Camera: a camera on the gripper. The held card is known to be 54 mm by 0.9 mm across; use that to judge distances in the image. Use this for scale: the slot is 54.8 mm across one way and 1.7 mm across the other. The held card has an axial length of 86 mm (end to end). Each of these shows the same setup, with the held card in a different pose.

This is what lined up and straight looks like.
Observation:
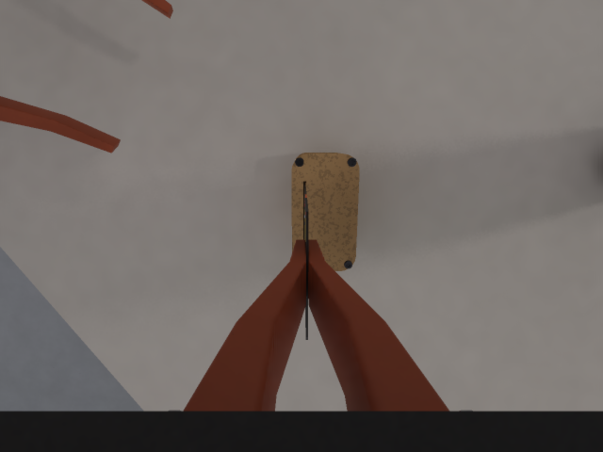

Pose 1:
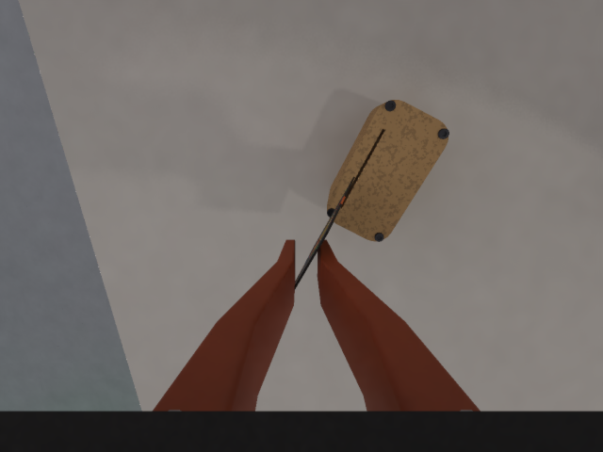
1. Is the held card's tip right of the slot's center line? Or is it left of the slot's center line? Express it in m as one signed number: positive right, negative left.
-0.016
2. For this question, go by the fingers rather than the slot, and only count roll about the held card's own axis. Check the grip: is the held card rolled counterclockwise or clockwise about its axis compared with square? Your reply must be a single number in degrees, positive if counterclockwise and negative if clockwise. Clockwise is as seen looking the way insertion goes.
-26
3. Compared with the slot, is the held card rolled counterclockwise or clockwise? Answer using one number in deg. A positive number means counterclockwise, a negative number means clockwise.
-1
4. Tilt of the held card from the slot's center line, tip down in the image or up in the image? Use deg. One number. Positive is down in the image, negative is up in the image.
-4
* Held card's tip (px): (333, 213)

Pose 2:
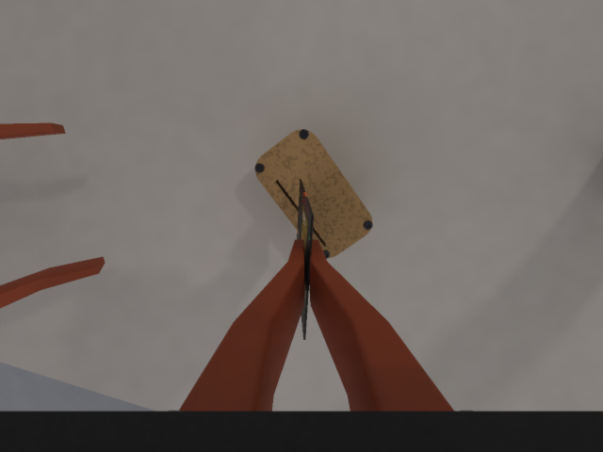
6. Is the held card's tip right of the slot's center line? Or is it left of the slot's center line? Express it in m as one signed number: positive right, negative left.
-0.002
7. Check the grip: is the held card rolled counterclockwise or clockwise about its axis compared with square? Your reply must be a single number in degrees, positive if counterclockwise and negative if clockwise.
-3
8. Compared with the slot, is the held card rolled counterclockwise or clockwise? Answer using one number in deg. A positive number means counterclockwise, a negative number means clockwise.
-39
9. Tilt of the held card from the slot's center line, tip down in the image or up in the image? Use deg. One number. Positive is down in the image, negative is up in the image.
-3
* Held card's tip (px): (298, 220)

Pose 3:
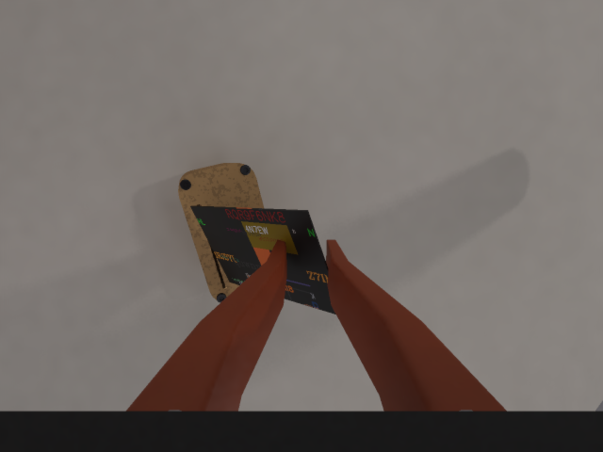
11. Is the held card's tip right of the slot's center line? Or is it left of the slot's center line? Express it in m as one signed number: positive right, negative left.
-0.001
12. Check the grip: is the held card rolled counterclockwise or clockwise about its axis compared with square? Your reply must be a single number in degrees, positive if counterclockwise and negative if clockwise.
27
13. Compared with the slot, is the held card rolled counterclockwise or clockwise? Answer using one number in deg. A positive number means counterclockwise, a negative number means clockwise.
11
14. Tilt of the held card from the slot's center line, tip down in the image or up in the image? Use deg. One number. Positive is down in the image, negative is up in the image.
4
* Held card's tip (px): (211, 246)

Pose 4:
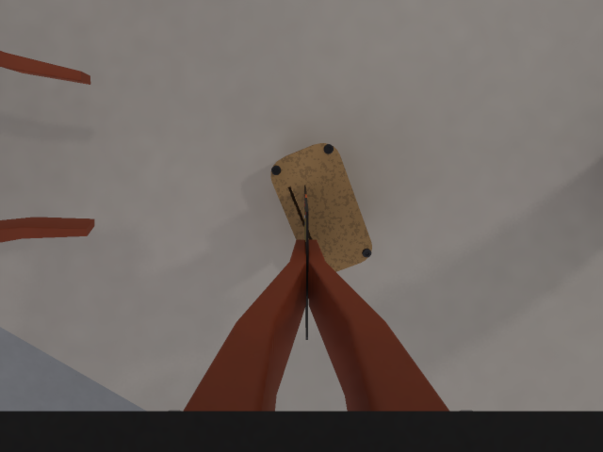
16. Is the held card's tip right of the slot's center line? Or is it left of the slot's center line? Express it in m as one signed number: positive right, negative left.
0.000
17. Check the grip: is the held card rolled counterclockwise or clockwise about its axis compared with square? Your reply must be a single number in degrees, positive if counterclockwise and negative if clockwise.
0
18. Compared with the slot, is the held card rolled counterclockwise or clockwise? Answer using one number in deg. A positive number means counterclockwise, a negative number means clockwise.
-22
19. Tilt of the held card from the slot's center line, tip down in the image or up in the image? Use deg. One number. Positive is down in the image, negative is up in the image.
0
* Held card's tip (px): (304, 226)

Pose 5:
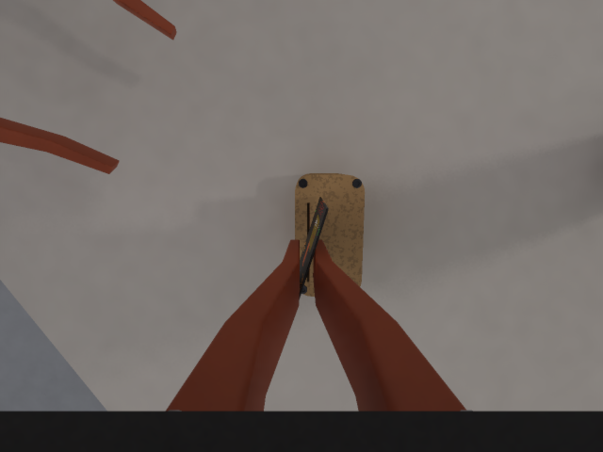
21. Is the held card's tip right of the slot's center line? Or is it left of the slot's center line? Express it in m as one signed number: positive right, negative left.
0.000
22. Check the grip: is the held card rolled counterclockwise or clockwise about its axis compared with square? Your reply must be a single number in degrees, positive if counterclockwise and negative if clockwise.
-17
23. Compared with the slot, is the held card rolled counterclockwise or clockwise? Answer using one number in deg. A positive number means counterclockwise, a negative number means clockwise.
-17
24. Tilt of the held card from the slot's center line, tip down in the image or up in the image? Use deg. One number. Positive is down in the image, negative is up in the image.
2
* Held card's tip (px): (308, 236)

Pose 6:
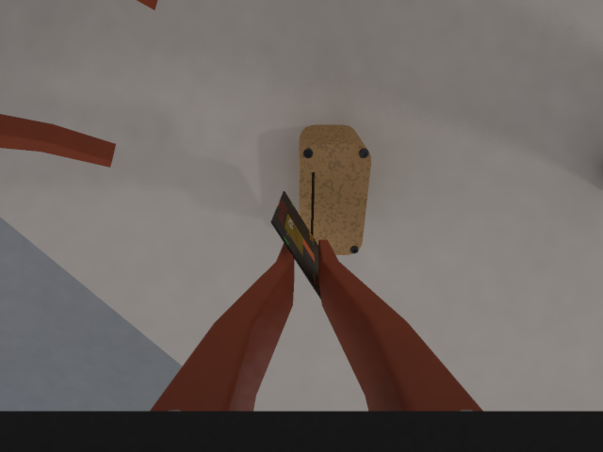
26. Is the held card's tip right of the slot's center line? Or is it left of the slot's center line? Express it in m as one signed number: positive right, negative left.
-0.005
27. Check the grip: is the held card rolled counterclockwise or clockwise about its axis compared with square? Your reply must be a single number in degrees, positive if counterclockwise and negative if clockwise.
31
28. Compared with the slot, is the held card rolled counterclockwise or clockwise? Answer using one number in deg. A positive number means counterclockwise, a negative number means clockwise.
31
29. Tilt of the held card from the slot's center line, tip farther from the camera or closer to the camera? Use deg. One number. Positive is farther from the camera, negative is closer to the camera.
16
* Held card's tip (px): (305, 226)

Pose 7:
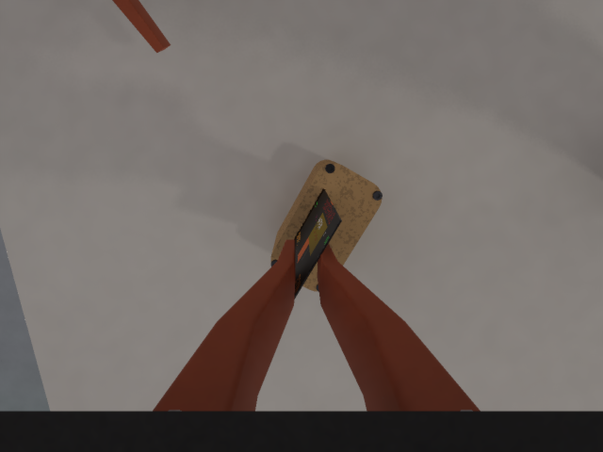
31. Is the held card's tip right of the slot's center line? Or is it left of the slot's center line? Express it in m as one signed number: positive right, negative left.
0.000
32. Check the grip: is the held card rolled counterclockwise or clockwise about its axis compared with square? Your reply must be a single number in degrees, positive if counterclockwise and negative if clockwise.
-29
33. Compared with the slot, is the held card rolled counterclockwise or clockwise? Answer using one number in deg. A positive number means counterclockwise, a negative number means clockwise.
0
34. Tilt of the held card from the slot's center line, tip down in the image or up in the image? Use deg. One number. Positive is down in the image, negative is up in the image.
0
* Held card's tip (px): (304, 226)
